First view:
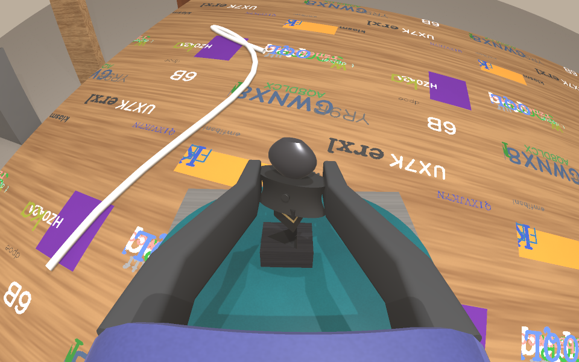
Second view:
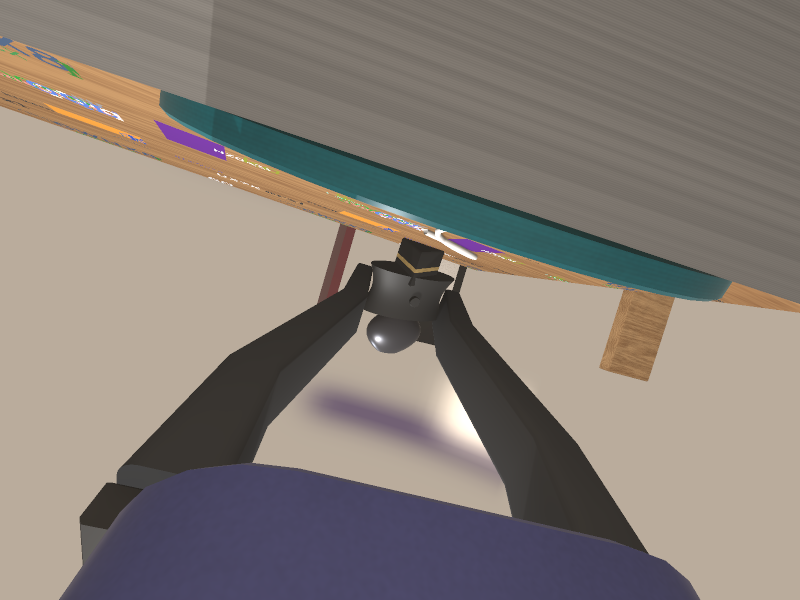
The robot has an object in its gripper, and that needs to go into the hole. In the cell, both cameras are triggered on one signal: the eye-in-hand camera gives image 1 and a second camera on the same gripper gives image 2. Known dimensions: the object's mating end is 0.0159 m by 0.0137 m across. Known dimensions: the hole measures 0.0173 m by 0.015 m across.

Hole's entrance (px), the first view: [287, 236]
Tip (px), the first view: [291, 220]
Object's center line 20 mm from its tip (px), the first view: [291, 185]
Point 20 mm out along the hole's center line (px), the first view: [287, 204]
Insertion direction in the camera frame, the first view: [-0.01, 0.85, 0.53]
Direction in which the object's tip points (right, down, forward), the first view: [-0.01, 0.85, 0.53]
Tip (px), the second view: [423, 246]
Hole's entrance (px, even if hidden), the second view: [438, 220]
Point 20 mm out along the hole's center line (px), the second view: [419, 274]
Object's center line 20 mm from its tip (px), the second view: [405, 298]
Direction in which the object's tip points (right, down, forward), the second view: [0.30, -0.89, -0.35]
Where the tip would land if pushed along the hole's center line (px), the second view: [433, 218]
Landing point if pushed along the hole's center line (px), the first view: [290, 236]
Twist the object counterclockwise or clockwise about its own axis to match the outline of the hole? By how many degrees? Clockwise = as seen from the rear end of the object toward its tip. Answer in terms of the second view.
23° counterclockwise
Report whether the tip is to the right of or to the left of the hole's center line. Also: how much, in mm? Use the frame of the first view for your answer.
1.8 mm right
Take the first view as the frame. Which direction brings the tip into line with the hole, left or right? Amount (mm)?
1.8 mm left
